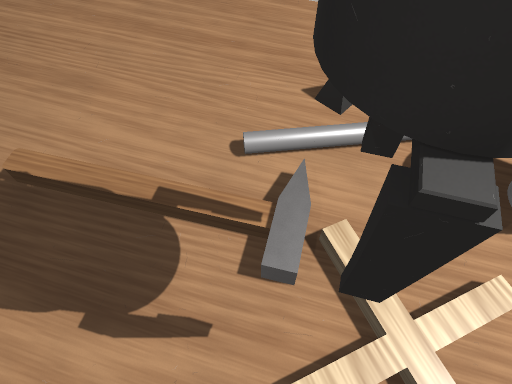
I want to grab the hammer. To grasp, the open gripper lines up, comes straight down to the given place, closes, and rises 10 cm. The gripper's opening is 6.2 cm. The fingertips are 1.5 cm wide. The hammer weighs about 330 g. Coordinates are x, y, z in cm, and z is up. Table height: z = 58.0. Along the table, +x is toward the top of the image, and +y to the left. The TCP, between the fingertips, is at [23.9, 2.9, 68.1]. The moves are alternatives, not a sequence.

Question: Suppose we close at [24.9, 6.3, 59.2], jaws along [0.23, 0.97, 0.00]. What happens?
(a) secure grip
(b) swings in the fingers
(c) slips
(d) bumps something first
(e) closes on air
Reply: a

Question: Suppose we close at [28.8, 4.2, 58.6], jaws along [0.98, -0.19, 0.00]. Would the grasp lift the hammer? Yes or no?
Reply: No

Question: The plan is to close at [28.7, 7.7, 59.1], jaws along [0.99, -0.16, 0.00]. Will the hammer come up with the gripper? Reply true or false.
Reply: true

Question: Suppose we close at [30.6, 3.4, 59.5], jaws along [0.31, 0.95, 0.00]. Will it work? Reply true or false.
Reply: true

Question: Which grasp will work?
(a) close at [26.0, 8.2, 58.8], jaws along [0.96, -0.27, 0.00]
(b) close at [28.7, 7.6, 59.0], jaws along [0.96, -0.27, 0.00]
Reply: (b)
